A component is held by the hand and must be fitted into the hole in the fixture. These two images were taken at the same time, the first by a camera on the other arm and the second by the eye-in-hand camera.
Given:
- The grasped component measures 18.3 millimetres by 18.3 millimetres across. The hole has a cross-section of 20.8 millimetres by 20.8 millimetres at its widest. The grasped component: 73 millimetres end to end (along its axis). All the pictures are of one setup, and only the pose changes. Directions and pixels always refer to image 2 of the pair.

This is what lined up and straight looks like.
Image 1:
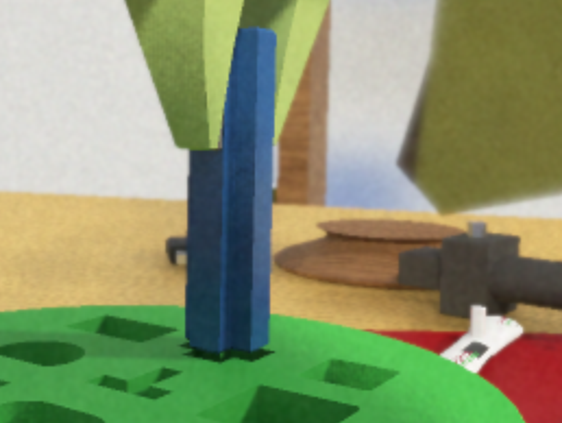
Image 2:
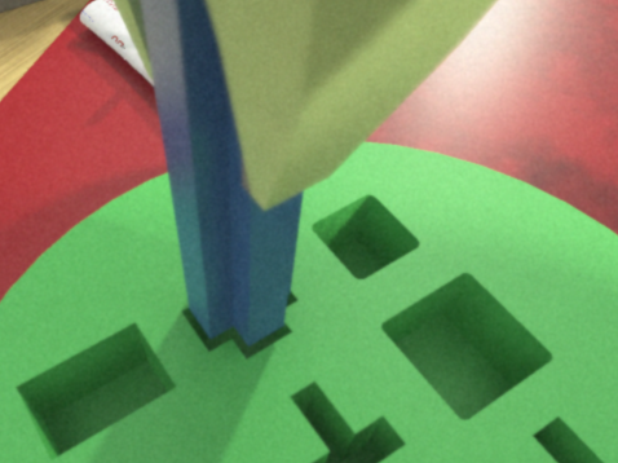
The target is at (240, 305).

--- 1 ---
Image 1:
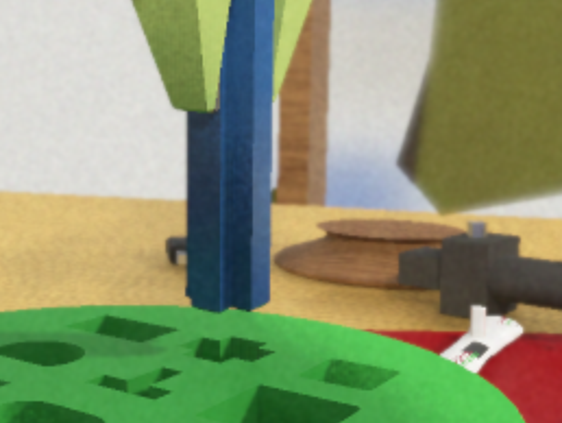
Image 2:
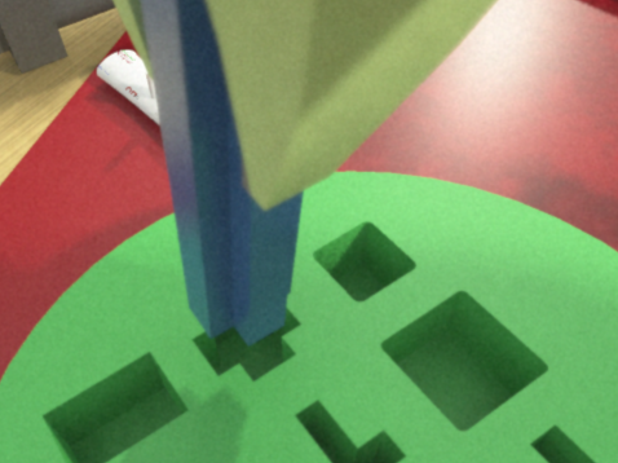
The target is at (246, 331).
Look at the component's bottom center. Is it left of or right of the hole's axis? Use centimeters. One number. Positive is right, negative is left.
-0.05

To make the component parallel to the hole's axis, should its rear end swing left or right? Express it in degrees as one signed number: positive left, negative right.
4.0

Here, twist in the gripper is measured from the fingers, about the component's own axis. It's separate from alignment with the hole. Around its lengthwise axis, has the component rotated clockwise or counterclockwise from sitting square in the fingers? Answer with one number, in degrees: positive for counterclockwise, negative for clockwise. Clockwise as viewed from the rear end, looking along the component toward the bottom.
0.0

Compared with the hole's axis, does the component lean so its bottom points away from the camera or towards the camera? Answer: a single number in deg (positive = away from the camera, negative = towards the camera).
3.2
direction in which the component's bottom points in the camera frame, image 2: [0.02, 0.51, 0.86]

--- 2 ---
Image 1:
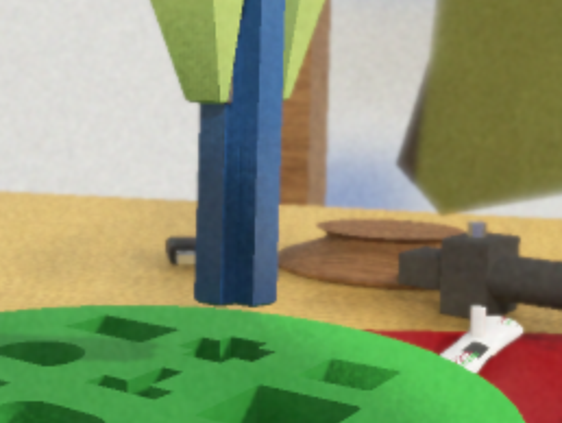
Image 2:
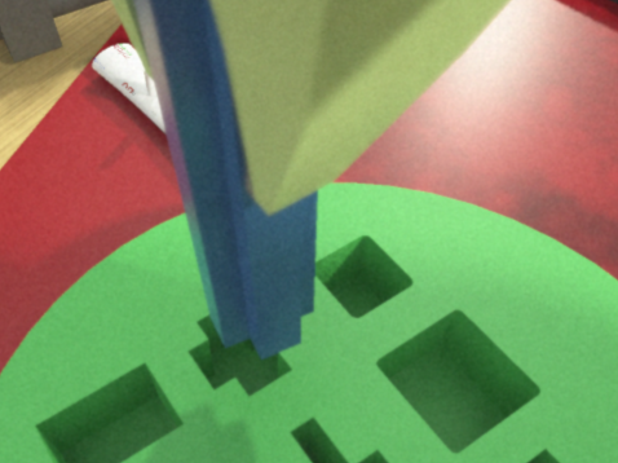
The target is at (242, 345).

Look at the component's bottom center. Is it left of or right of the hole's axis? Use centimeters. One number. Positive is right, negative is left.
0.40

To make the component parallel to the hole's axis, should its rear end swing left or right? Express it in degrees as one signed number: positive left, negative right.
-2.5

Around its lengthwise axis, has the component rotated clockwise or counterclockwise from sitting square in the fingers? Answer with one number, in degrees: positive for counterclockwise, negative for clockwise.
-10.0

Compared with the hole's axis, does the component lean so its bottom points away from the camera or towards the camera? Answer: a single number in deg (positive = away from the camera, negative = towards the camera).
-1.7
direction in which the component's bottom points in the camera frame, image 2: [0.10, 0.55, 0.83]

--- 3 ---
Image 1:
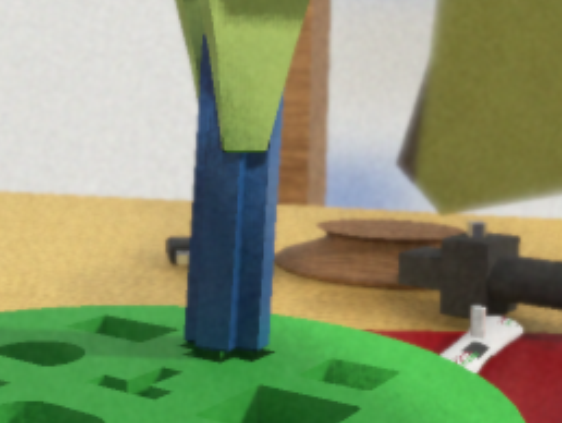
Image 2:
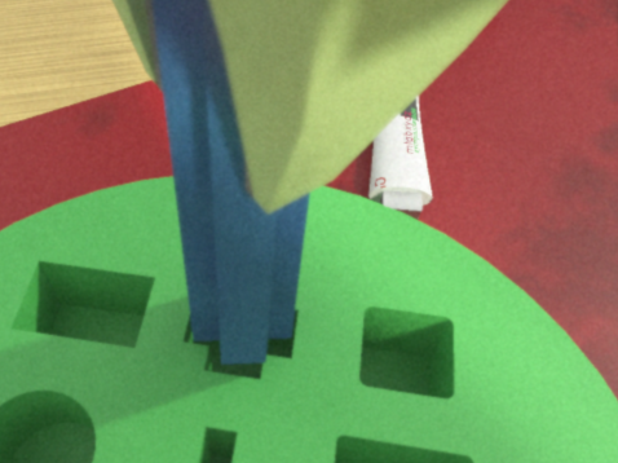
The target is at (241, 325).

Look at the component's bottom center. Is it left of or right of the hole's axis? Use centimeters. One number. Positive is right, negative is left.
0.00

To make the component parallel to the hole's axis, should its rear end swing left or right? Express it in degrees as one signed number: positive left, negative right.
0.2

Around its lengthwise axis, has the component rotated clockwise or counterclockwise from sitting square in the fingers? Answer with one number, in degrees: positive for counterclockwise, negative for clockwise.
-30.7

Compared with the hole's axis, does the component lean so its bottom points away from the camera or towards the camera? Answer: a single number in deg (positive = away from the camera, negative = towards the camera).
-5.1
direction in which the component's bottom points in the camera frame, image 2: [0.01, 0.58, 0.81]

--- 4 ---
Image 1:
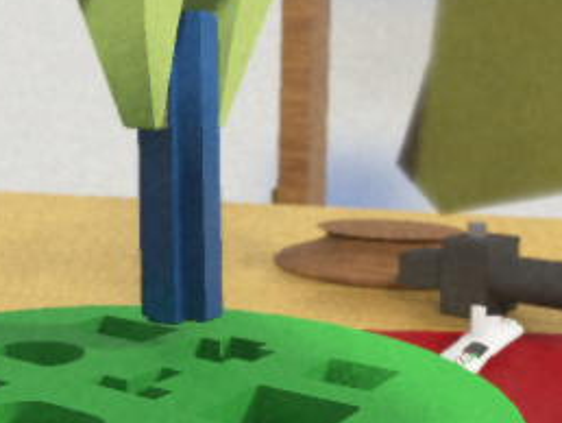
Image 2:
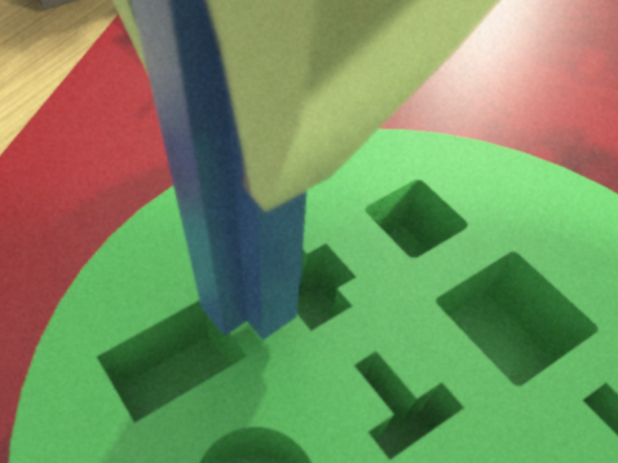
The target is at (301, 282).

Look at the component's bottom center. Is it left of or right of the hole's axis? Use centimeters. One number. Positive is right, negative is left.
-0.99

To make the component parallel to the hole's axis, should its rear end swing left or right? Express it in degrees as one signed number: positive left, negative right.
-2.5

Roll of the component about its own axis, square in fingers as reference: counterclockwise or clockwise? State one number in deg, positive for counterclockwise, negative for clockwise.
3.6

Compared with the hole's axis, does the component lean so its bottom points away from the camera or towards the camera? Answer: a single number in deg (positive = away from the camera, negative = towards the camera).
1.7
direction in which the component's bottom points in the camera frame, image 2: [0.06, 0.49, 0.87]
